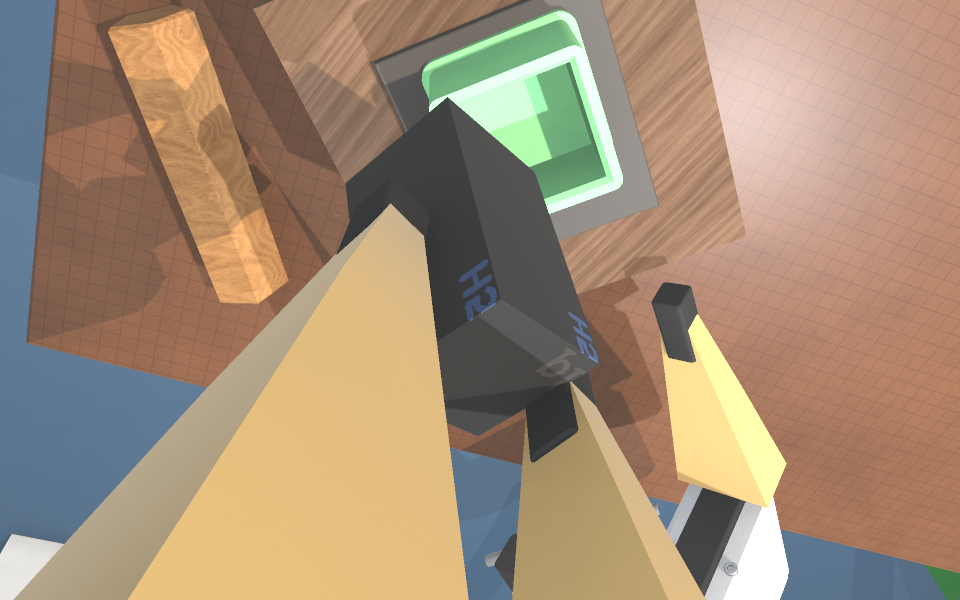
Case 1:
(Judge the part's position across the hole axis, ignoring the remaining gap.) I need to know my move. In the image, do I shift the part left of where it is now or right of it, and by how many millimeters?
Right of it, 20 mm
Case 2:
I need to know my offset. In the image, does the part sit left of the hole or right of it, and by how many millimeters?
Left of it, 20 mm
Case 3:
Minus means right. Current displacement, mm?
20 mm
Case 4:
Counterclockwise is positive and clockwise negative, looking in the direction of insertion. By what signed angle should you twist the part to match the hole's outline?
-21°
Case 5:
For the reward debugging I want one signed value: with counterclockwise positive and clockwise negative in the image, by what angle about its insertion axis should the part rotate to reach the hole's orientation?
-21°
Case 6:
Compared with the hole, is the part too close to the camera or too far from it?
Too close
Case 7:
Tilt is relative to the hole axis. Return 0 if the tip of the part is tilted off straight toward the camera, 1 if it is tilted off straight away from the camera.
0
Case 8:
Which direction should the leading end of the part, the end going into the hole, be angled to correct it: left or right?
right
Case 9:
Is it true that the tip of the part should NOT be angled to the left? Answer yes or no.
yes
